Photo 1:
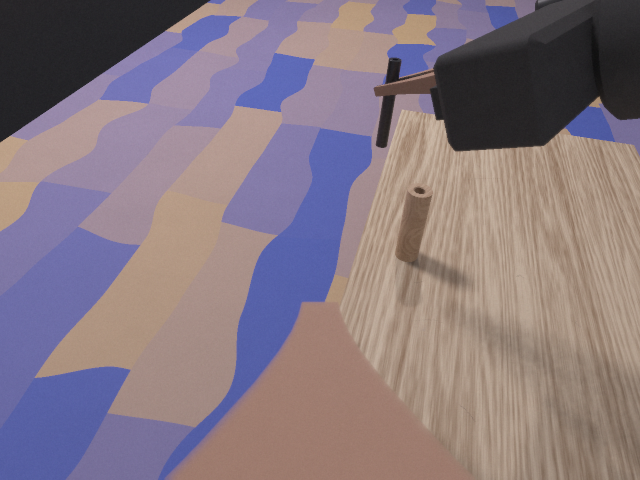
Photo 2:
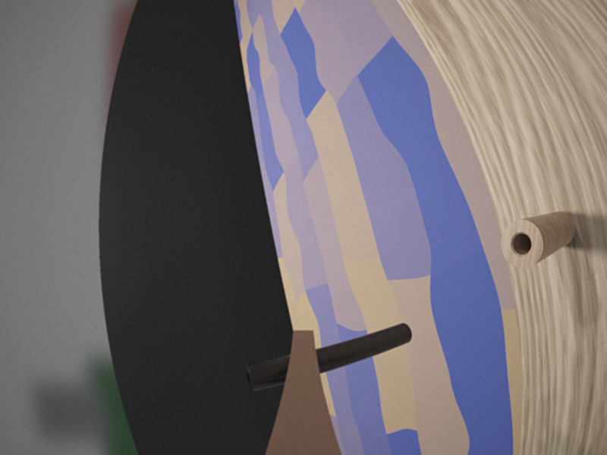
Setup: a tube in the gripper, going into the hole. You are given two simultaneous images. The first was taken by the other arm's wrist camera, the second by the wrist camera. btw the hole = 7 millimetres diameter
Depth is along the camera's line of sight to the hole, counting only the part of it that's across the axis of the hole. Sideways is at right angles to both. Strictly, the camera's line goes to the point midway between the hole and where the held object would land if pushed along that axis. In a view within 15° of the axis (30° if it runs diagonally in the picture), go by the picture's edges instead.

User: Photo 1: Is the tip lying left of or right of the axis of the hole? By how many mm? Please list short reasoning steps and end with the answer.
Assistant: Tip at (381, 145), hole at (420, 190)
Gap along the axis ≈ 35.7 mm
Pushed straight in, it lands at (374, 197)
Its miss has a component of 44.2 px left
Scale that way ≈ 1.63 px/mm
Offset = 44.2 / 1.63 = 27.1 mm
Answer: 27.1 mm left

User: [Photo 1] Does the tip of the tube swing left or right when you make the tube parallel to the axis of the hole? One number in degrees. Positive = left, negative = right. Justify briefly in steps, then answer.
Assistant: Tip at (381, 145)
30 mm back along its center line: (389, 93)
If it were straight, that would be at (388, 93)
The difference has a component of 1.0 px right
At about 1.92 px/mm, that's 1.0 / 1.92 = 0.5 mm
Its back end leans asin(0.5 / 30) = 1° that way, so its tip points left
Answer: -1

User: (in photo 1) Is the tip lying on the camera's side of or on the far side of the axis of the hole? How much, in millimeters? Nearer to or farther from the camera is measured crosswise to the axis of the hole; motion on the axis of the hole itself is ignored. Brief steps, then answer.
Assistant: Photo 1: tip at (381, 145), hole at (420, 190)
Photo 2: tip at (404, 333), hole at (521, 244)
Let g be the gap along the axis, d the offset away from photo 1's camera, and s the offset to the right in photo 1
s ≈ -27.1 mm
In photo 1 it looks 20.7 mm out along the axis: 0.84 g + 0.54 d + 0.03 s = 20.7
In photo 2 it looks 14.4 mm across the axis (down is positive): -1.0 d + 0.05 s = 14.4
Solving: g = 35.7 mm, d = -15.8 mm
Answer: 15.8 mm to the camera's side

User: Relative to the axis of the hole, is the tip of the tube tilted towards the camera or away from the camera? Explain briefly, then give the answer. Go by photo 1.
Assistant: If it were straight, the tube would be seen about 62° from end-on
It's seen about 63° from end-on
Its back end leans 63 - 62 = 1° away from the camera, so its tip points towards the camera
Answer: towards
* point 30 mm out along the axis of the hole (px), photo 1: (429, 147)
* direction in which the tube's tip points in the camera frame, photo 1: [-0.07, 0.78, 0.62]
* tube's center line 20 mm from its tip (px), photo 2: (349, 351)
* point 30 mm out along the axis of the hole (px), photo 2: (477, 260)
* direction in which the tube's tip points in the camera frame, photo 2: [0.90, -0.05, 0.44]
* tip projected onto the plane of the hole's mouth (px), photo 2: (469, 303)
